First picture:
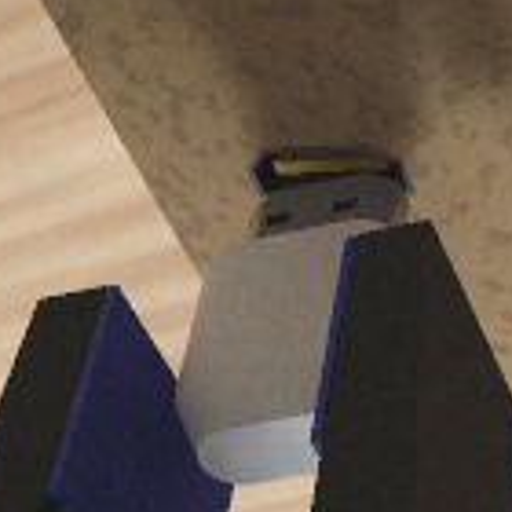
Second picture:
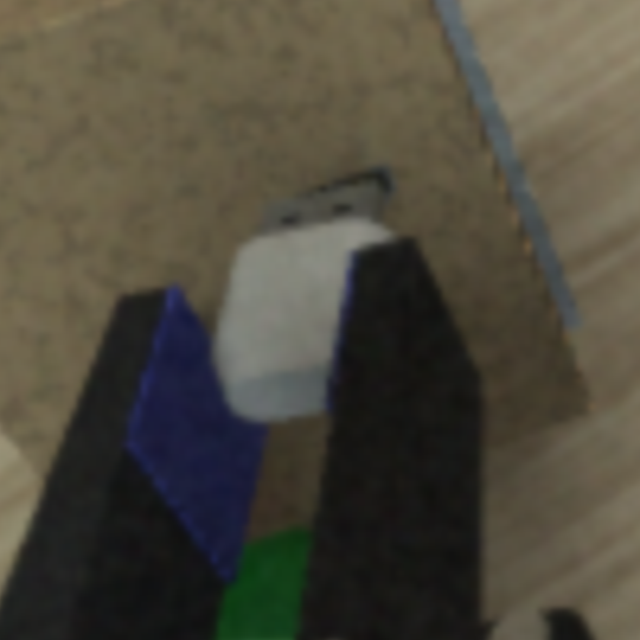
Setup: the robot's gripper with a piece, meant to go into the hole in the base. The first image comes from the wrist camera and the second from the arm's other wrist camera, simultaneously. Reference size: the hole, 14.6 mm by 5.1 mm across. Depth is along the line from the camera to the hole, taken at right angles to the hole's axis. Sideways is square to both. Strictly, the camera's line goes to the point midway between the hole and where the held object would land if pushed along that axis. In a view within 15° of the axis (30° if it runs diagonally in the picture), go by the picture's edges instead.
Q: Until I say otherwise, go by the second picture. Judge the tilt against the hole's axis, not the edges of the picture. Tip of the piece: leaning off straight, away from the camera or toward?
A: Toward
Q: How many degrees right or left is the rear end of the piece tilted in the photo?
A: 14° left.
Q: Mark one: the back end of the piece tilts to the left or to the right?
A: left
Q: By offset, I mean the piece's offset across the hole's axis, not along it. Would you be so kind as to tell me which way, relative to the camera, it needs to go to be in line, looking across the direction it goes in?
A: Away from the camera
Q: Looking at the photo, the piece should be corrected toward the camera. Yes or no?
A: No
